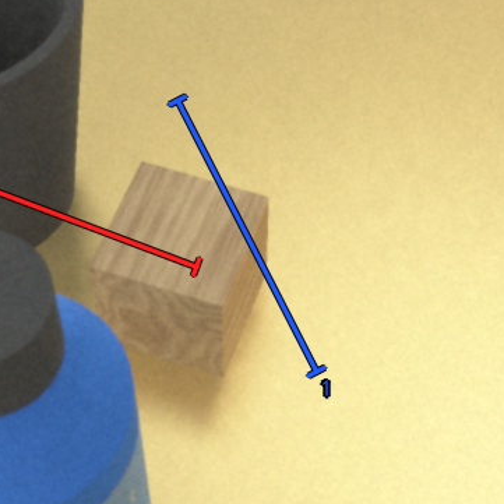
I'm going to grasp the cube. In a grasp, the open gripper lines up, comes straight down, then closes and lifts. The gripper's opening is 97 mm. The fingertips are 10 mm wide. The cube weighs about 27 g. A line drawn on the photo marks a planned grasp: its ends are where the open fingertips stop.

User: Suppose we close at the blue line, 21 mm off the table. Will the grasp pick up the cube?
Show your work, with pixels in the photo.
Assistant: Open fingertips: (177, 100) and (316, 371)
Way in: clear.
The fingers overlap it by 15 mm from their tips.
They meet a corner or a slope.
That's too steep for friction to hold.
Answer: No.
